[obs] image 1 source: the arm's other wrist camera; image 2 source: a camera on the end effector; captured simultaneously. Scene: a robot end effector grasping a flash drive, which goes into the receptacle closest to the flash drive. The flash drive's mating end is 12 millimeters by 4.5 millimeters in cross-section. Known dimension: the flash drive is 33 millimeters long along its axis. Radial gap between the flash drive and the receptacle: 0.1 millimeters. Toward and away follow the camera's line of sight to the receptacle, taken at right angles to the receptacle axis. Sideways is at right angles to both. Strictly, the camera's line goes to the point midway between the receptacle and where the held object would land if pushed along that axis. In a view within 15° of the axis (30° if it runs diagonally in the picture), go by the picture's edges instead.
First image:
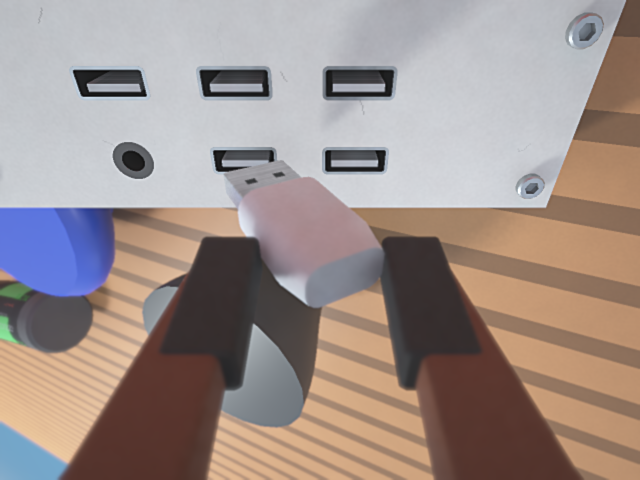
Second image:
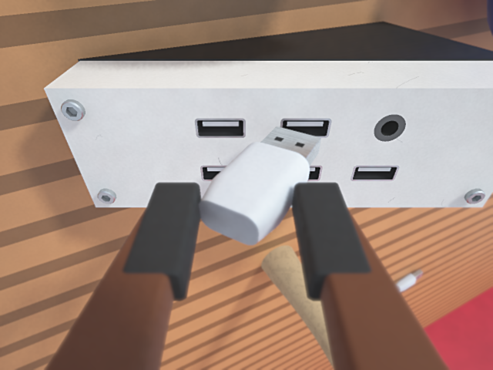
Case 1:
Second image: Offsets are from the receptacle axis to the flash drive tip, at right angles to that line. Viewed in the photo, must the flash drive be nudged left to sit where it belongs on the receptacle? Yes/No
No

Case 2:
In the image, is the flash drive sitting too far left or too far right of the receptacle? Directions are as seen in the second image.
Left

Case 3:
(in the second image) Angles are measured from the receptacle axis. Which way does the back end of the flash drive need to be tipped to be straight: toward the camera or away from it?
The back end needs to be tipped away from the camera.

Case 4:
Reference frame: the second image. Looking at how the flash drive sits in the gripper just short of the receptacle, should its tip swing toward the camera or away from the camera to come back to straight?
Its tip should swing 11° toward the camera.

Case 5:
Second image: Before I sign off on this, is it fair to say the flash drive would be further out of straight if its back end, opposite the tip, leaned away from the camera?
No

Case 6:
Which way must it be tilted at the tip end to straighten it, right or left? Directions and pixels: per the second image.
left

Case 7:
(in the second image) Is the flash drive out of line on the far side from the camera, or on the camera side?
On the camera side, 1 mm.

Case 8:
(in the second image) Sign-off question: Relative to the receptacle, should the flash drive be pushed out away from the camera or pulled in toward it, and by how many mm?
Out away from the camera, 1 mm
